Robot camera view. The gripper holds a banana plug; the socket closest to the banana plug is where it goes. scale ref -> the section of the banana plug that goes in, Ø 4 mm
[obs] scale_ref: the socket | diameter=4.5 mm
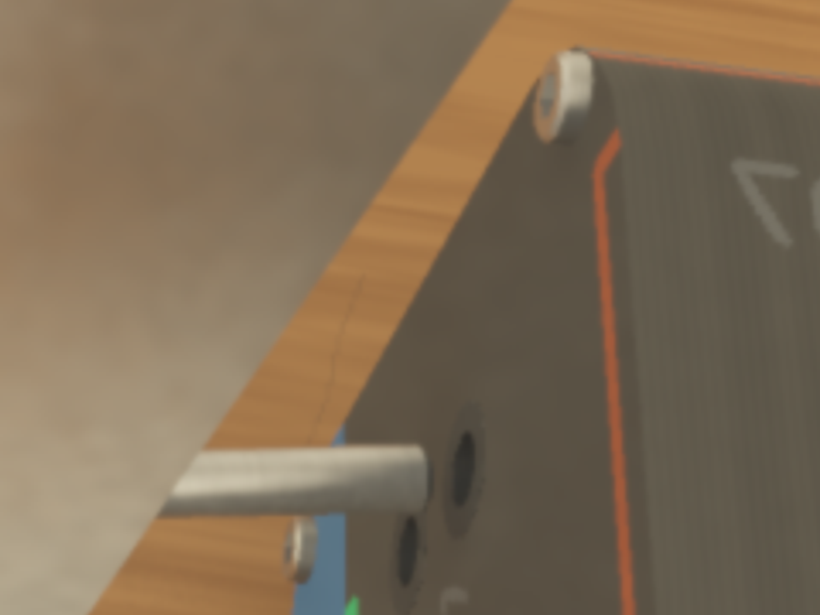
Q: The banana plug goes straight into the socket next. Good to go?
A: Not yet. Tilt the banana plug's rear end 8° up in the image and 4° farther from the camera, pivoting on its tip. Shift the banana plug 1 mm up in the image and 1 mm closer to the camera. Then push it straight in.
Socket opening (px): (464, 469)
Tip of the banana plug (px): (426, 478)
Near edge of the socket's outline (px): (475, 470)
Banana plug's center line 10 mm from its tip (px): (260, 482)
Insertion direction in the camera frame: [0.99, 0.12, 0.03]
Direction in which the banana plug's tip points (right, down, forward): [0.99, -0.02, 0.11]
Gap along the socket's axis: 2 mm
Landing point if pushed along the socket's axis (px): (458, 482)
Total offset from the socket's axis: 1 mm
